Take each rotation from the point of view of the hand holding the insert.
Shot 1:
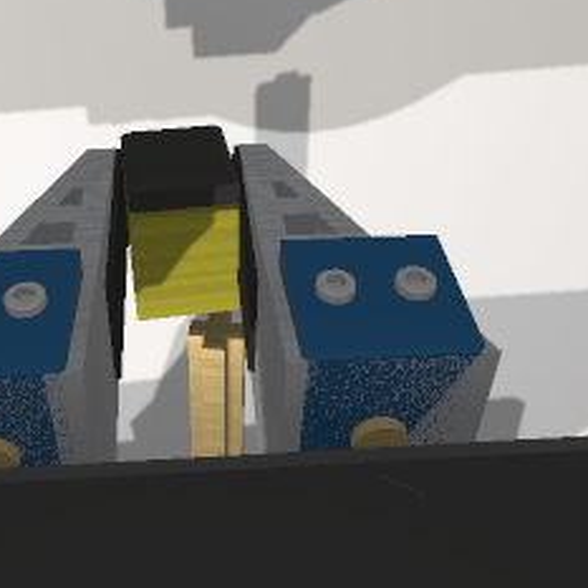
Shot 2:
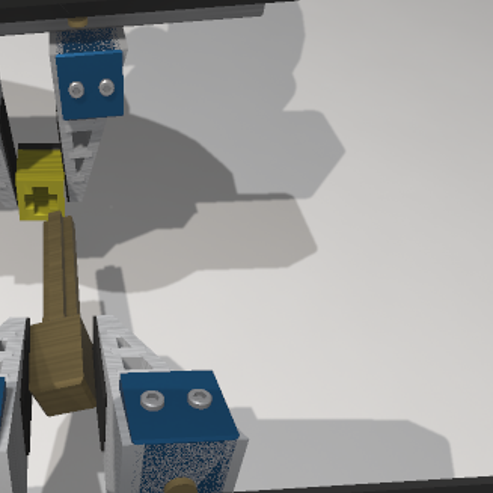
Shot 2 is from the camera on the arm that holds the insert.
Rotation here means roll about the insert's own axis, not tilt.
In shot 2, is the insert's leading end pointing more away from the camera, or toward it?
Away
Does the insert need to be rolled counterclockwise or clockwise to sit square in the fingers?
Clockwise
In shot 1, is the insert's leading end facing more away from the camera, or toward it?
Toward
